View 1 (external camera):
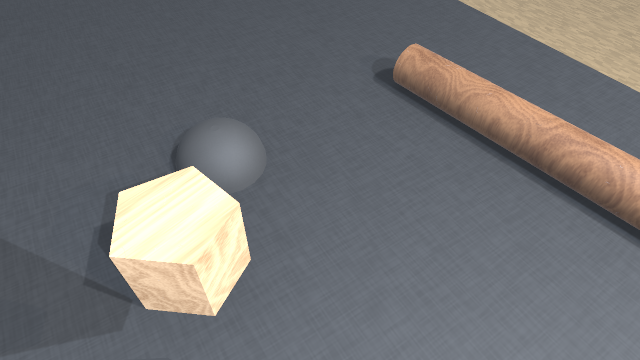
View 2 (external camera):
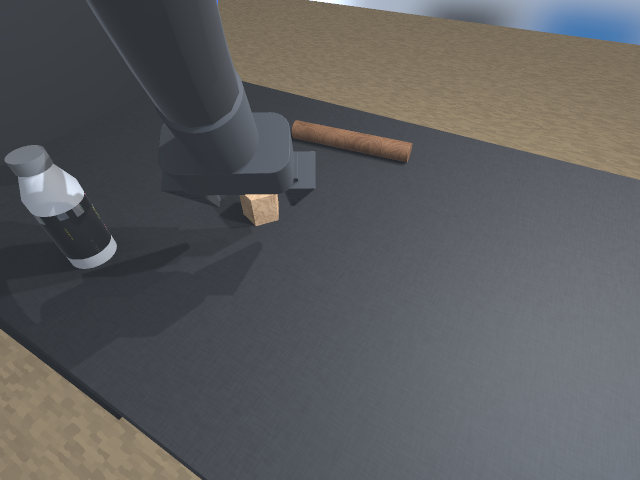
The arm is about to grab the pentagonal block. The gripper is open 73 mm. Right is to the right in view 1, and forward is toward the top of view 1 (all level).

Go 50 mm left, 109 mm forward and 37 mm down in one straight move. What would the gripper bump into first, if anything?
The pentagonal block
